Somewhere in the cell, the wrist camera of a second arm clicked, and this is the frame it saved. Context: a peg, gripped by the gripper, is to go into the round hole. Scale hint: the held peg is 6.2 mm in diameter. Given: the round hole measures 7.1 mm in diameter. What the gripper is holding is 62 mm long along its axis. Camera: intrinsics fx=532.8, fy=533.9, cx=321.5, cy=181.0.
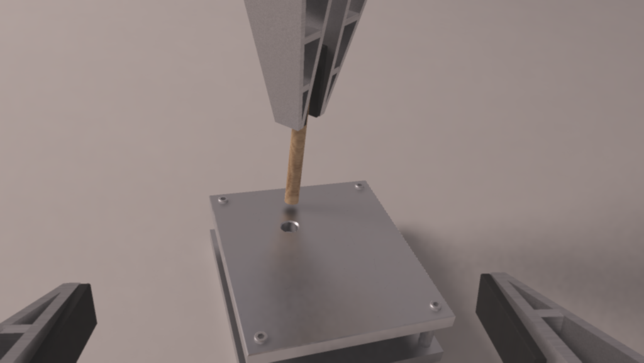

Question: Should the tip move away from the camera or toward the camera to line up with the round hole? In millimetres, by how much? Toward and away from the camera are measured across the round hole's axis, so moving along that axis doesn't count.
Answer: Toward, 14.2 mm
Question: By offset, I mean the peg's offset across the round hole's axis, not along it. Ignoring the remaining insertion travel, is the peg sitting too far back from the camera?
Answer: Yes.
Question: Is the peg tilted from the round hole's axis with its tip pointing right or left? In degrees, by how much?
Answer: Left, 1°
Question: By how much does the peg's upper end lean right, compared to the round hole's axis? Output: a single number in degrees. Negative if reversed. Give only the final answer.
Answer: +1
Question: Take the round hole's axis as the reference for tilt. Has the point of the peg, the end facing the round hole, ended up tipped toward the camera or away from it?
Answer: Toward the camera
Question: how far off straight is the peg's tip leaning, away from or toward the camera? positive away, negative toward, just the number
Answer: -8°
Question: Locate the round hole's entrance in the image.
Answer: (289, 226)
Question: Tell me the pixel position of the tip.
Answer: (291, 201)
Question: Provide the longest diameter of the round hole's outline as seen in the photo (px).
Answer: 17 px
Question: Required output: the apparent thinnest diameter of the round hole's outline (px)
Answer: 11 px
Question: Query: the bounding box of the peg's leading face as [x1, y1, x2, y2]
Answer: [284, 197, 298, 204]
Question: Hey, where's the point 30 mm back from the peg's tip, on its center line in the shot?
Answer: (298, 137)
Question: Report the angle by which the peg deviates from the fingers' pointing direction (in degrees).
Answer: 8°
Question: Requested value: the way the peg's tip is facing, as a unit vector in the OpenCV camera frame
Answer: [-0.12, 0.89, 0.43]
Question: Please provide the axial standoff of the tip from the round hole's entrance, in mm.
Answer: 2.8 mm
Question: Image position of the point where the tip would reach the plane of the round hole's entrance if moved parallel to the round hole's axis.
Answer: (291, 206)
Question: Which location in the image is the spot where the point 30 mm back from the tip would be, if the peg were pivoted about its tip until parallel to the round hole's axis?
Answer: (296, 141)
